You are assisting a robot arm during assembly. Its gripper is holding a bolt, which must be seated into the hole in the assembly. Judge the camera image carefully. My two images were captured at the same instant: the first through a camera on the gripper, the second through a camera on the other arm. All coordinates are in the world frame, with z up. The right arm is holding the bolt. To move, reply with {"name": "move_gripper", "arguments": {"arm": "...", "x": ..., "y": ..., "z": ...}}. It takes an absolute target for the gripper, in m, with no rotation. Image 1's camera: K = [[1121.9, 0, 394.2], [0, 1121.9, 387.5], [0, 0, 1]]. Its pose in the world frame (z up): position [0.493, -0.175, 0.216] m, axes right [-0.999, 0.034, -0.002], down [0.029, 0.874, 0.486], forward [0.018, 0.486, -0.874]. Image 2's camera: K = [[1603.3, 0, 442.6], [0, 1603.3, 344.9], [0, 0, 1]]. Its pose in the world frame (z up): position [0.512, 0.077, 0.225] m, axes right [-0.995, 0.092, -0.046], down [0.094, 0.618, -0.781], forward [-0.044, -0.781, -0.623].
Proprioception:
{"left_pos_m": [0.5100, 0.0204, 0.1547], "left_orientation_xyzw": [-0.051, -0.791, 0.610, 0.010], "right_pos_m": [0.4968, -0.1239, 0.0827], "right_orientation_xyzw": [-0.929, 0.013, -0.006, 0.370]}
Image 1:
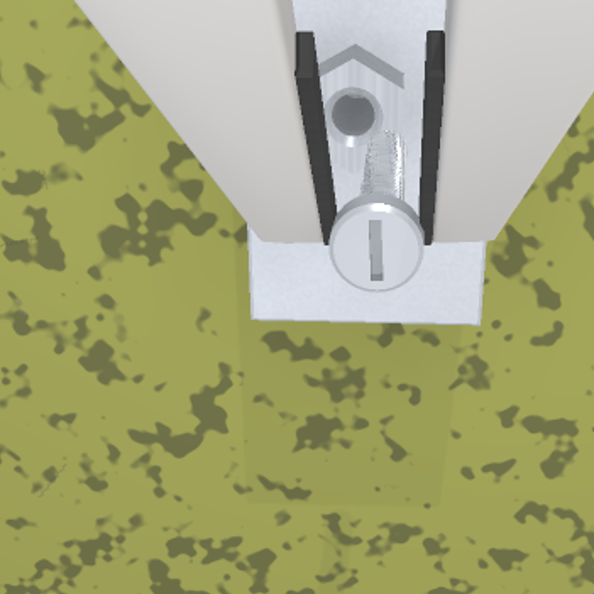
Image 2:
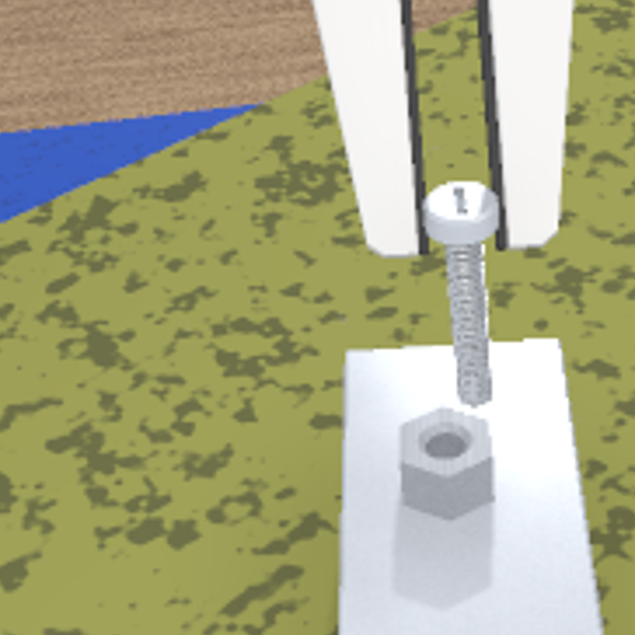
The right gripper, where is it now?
[0.4968, -0.1239, 0.0827]
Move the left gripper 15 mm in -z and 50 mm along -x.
{"name": "move_gripper", "arguments": {"arm": "left", "x": 0.4600, "y": 0.0204, "z": 0.1397}}
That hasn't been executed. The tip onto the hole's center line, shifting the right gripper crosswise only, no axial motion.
{"name": "move_gripper", "arguments": {"arm": "right", "x": 0.5022, "y": -0.1258, "z": 0.0827}}
